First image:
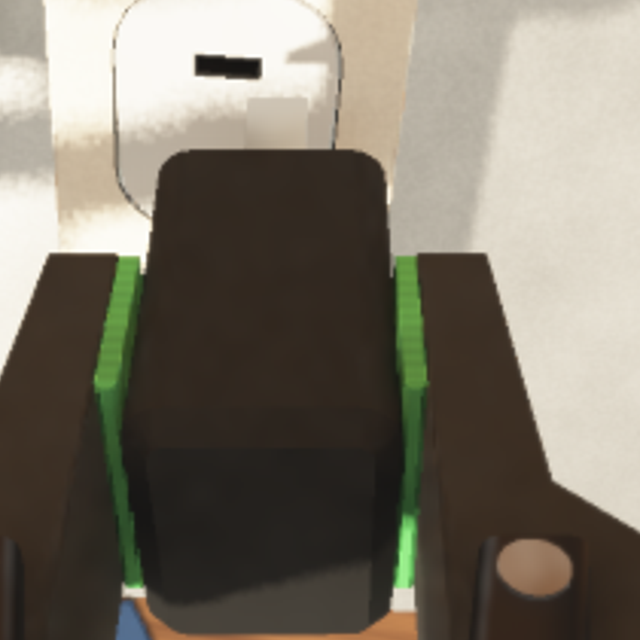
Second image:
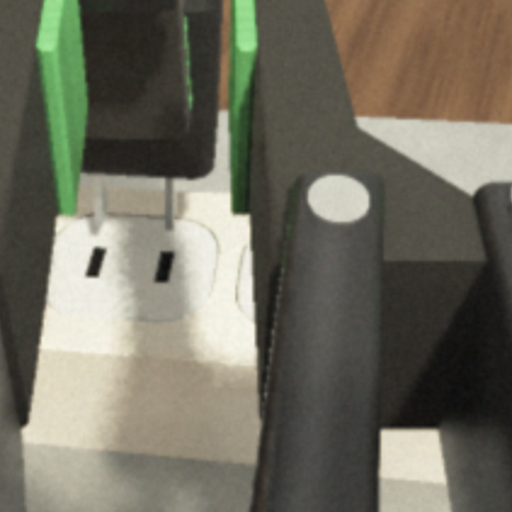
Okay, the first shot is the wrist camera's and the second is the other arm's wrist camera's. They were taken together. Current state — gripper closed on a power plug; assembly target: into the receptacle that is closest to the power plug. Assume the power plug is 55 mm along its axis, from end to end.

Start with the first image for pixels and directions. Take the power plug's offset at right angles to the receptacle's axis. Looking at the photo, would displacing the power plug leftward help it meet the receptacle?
Yes
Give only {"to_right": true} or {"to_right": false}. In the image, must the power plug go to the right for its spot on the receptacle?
{"to_right": false}
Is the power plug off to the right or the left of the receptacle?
It's off to the right.
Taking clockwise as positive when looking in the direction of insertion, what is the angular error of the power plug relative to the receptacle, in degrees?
-4.7°
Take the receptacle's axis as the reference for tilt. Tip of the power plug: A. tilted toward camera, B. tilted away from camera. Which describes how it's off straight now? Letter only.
A
